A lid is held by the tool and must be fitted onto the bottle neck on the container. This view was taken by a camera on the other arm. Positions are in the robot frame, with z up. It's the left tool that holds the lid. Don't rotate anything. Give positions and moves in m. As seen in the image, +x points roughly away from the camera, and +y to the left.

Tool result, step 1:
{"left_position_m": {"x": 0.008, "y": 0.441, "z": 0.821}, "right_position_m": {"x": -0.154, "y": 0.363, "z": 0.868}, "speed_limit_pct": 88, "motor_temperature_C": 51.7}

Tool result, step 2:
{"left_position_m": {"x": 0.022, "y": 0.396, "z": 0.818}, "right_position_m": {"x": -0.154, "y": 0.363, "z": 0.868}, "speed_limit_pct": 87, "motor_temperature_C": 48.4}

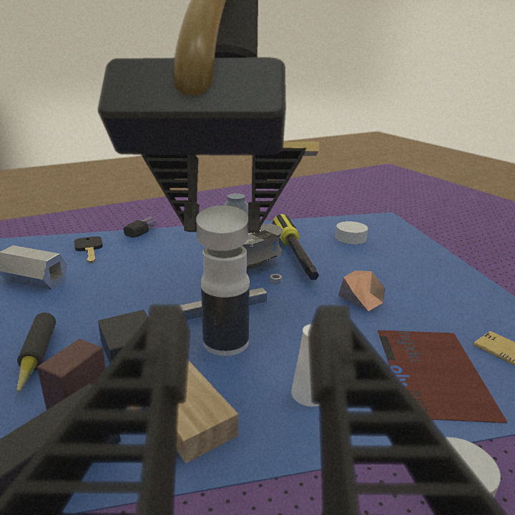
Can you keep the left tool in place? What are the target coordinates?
{"x": 0.022, "y": 0.396, "z": 0.818}
